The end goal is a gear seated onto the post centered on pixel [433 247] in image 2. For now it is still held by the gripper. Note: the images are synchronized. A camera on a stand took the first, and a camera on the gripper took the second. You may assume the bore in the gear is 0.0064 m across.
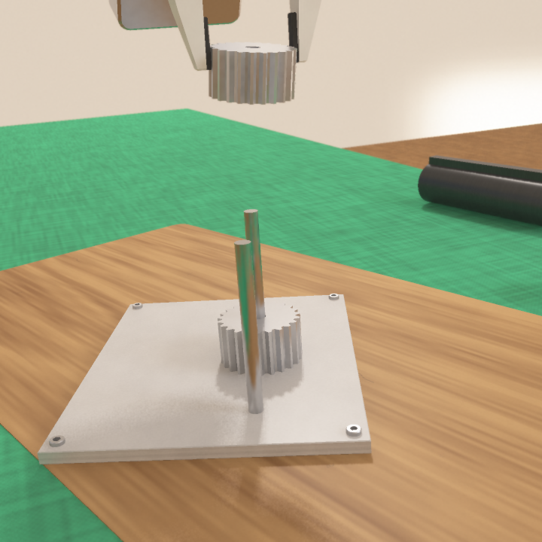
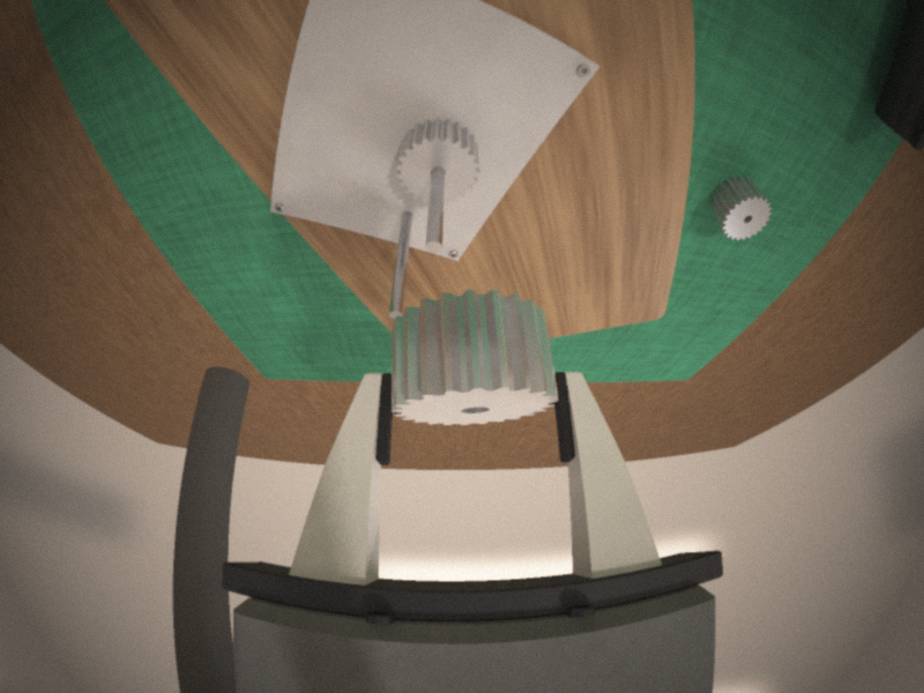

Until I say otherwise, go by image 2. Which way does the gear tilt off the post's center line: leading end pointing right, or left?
Left
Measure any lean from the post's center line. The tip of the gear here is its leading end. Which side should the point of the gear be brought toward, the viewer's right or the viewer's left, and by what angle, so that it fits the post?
The viewer's right, 2.9°
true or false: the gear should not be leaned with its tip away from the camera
false
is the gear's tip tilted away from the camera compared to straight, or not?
no
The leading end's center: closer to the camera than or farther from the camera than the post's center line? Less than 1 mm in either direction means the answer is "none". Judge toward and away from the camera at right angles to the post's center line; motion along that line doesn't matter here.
Closer
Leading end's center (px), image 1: x=251, y=96
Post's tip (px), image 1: x=250, y=211
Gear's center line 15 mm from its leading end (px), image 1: x=252, y=59
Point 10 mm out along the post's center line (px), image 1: x=248, y=187
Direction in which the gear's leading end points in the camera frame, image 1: [-0.03, 0.91, 0.42]
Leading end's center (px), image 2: x=469, y=328
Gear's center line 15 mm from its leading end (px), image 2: x=473, y=389
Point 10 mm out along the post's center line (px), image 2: x=432, y=268
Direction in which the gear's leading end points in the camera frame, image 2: [-0.05, -0.93, 0.37]
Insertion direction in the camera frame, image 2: [-0.01, -0.87, 0.49]
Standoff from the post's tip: 44.5 mm
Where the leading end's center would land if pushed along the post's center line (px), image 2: x=465, y=208
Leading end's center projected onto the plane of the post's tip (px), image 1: x=259, y=199
